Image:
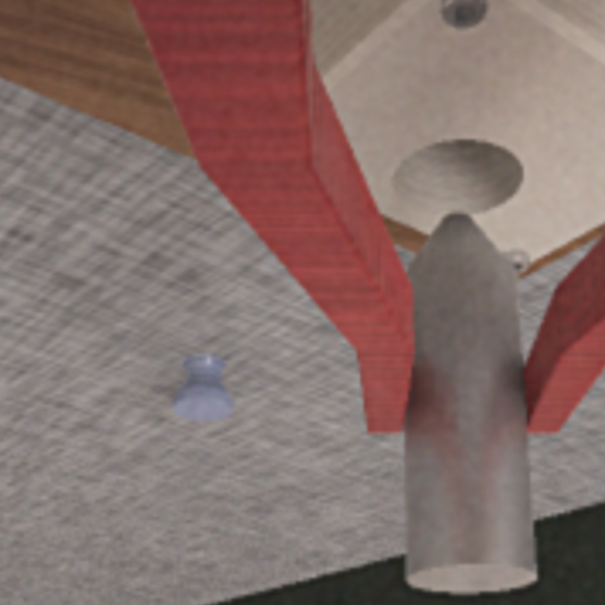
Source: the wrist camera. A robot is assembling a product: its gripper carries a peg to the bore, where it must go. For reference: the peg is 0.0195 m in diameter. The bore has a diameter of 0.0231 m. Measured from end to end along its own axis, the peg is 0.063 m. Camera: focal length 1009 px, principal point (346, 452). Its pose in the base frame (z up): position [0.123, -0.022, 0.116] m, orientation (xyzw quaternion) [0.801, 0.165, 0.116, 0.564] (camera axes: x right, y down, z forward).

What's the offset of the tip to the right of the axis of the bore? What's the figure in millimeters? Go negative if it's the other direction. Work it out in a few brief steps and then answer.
Tip at (456, 221), bore at (457, 180)
Gap along the axis ≈ 9.6 mm
Pushed straight in, it lands at (454, 173)
Its miss has a component of 3.4 px left
Scale that way ≈ 5.73 px/mm
Offset = 3.4 / 5.73 = 0.6 mm
Final answer: -0.6

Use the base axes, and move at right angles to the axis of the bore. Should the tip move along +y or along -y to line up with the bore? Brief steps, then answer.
Move right ≈ 0.6 mm, along [0.86, 0.51, 0.00]
Move to the far side ≈ 2.1 mm, along [0.51, -0.86, 0.00]
y: 0.6 × 0.51 + 2.1 × -0.86 = -1.5 mm
Final answer: -y

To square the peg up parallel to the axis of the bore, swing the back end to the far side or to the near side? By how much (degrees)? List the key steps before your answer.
If it were straight, the peg would be seen about 58° from end-on
It's seen about 58° from end-on
Its back end leans 58 - 58 = 0°
Final answer: 0 degrees

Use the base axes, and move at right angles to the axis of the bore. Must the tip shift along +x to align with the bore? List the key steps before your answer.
Move right ≈ 0.6 mm, along [0.86, 0.51, 0.00]
Move to the far side ≈ 2.1 mm, along [0.51, -0.86, 0.00]
x: 0.6 × 0.86 + 2.1 × 0.51 = 1.6 mm
Final answer: yes

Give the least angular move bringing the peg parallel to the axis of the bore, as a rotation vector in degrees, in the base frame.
[0, 0, 0]

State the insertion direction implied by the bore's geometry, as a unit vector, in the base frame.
[0.00, 0.00, -1.00]

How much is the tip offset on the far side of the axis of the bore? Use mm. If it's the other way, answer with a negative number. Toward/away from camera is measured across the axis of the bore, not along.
-2.1

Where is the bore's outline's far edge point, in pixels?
(459, 216)

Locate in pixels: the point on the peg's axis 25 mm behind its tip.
(461, 353)

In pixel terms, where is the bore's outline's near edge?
(456, 139)

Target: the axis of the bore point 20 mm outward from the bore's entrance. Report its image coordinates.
(462, 280)

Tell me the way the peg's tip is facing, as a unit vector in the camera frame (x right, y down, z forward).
[0.00, -0.94, 0.34]

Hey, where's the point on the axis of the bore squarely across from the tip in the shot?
(459, 227)

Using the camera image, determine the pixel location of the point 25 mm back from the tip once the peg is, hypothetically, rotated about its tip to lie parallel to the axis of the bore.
(461, 353)

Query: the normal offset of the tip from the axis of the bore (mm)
2.2
